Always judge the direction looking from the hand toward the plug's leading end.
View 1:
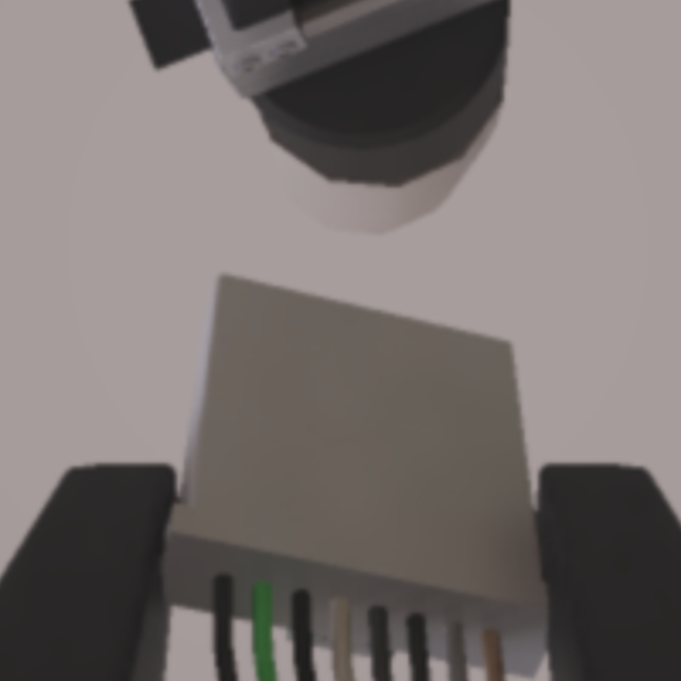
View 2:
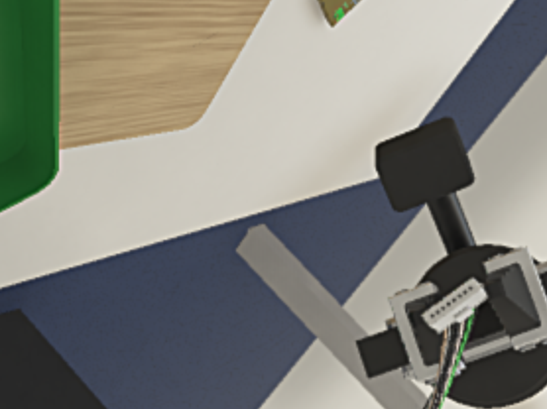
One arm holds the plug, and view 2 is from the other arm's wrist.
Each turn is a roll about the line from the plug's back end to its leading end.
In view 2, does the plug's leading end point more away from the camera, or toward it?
toward

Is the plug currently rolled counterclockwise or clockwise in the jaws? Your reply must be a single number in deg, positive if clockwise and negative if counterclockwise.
16
